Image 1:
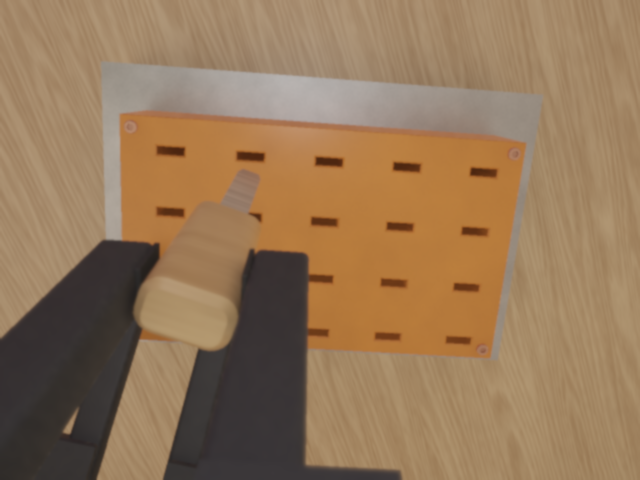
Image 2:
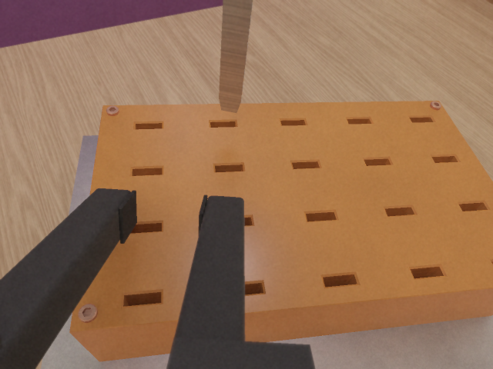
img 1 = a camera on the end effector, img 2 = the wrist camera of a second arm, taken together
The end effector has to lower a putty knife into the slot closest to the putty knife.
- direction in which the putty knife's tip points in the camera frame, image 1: [-0.01, -0.34, 0.94]
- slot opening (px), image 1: (250, 156)
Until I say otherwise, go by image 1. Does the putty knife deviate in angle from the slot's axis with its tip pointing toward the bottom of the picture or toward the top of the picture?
up
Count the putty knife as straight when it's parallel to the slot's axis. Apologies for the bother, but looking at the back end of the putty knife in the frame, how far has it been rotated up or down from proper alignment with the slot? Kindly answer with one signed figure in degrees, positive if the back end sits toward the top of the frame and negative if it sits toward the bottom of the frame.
-5°
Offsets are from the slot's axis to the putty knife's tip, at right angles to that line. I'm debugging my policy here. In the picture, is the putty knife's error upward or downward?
Downward
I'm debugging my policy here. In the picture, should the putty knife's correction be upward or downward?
Upward
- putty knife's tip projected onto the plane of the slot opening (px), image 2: (227, 130)
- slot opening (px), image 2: (223, 123)
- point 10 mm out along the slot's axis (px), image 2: (224, 108)
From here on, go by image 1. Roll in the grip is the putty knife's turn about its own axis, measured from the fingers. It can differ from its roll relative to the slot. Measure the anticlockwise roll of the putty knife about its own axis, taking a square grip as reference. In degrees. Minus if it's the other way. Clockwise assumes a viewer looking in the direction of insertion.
-17
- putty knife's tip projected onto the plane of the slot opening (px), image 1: (253, 168)
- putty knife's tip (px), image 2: (229, 111)
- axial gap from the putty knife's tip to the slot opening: 1.3 cm
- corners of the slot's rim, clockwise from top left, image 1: (236, 151), (264, 153), (264, 161), (236, 160)
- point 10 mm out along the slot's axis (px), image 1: (248, 159)
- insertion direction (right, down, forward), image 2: [-0.10, 0.60, 0.79]
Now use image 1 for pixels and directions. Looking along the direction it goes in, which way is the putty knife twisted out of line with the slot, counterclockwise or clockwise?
It's twisted 17° clockwise out of line.
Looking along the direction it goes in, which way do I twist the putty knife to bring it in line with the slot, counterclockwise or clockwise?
Twist it 17° counterclockwise.
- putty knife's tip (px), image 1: (250, 172)
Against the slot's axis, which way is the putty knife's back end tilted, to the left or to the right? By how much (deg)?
1° left
